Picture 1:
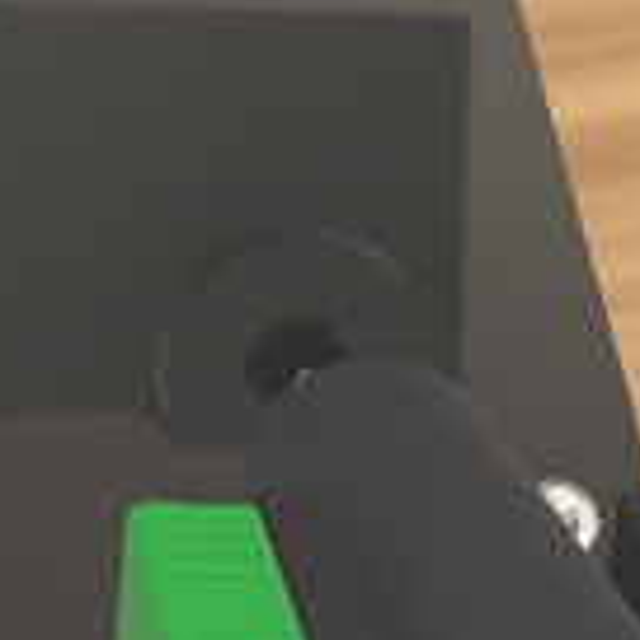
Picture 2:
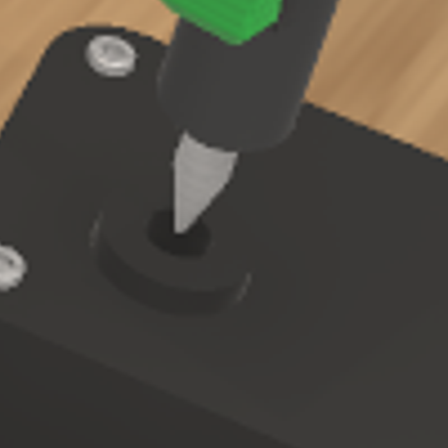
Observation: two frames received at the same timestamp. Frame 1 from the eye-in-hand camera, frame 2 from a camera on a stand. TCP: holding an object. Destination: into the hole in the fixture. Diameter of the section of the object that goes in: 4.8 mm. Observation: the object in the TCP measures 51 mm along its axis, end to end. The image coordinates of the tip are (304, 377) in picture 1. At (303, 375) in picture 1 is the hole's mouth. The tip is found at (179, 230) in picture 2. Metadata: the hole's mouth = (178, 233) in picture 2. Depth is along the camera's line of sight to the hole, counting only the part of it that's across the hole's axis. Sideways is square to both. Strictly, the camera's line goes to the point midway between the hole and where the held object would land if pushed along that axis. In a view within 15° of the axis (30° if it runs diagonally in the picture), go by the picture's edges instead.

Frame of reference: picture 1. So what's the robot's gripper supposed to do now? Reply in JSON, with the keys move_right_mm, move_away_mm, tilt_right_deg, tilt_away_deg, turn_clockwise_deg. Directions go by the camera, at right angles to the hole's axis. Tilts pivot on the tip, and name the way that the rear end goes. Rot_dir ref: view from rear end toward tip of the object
{"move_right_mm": 0.0, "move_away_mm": 0.0, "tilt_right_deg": 0, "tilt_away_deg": 0, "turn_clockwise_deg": 0}
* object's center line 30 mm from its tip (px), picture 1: (449, 616)
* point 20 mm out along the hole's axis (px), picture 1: (392, 522)
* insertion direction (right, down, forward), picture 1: [-0.03, -0.17, 0.98]
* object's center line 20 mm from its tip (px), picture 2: (240, 57)
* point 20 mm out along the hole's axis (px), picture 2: (239, 60)
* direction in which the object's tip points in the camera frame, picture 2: [-0.15, 0.81, 0.57]
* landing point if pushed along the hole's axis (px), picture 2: (178, 233)
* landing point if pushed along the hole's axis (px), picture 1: (303, 375)
